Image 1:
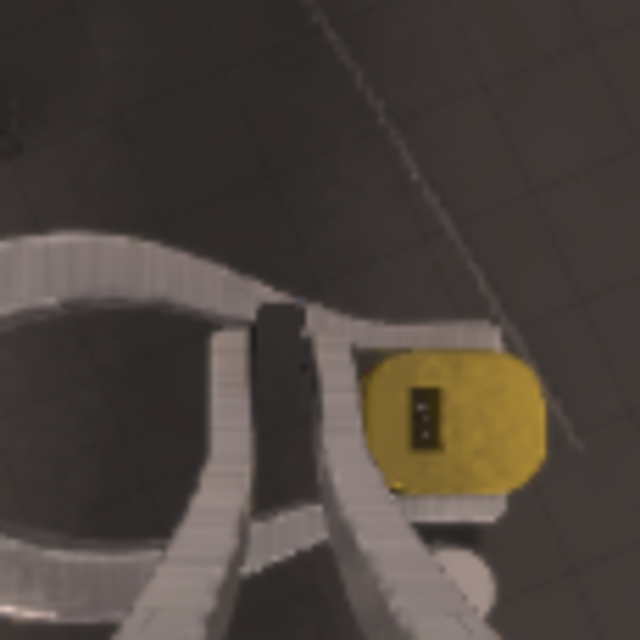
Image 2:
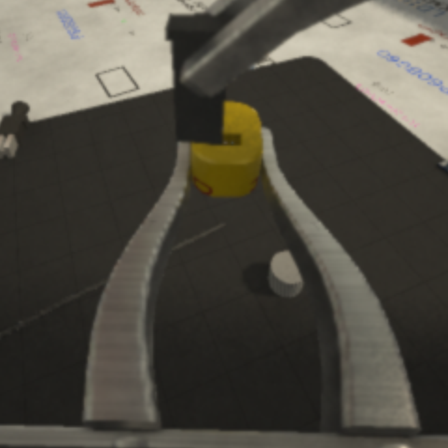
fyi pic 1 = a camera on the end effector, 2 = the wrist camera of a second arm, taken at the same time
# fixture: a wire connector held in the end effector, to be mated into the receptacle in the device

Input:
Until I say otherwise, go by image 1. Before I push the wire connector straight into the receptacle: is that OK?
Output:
Not yet. Roll the wire connector 5° counterclockwise, as seen from its back end. Move the wire connector 24.7 mm right and 7.3 mm down in the image. Then guide it straight in.
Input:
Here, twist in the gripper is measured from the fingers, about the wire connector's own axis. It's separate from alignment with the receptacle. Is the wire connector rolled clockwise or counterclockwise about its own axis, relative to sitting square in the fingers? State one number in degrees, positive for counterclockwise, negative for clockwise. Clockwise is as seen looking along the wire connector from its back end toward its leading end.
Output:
-5
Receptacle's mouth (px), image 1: [425, 419]
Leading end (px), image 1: [266, 363]
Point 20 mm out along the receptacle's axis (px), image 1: [454, 421]
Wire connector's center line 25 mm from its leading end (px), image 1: [278, 353]
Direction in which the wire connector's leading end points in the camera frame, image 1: [0.05, 0.08, 1.00]
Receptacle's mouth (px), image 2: [225, 139]
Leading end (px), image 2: [200, 136]
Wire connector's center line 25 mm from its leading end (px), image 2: [200, 24]
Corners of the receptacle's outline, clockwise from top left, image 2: [209, 133], [241, 133], [242, 145], [209, 145]
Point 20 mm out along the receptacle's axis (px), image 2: [229, 85]
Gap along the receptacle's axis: 26.6 mm
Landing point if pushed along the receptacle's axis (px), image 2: [200, 212]
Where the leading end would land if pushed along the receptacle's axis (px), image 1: [257, 370]
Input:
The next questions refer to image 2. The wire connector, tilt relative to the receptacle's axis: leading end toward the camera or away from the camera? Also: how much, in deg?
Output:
0°
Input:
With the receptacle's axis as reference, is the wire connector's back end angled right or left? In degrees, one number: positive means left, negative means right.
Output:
0
